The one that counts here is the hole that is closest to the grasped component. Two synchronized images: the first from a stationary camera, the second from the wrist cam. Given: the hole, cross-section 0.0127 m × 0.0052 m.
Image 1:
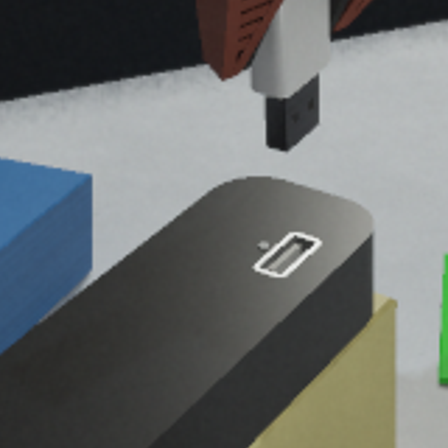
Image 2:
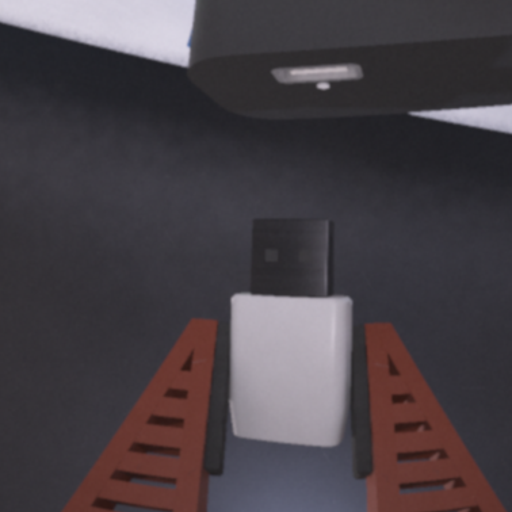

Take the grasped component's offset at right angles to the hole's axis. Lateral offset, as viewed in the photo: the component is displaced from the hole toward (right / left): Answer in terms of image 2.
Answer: Left

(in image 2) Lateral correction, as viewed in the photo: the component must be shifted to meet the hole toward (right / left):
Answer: Right

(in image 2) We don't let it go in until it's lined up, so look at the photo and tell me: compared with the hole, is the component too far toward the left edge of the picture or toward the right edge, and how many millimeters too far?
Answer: Toward the left edge, 3.5 mm
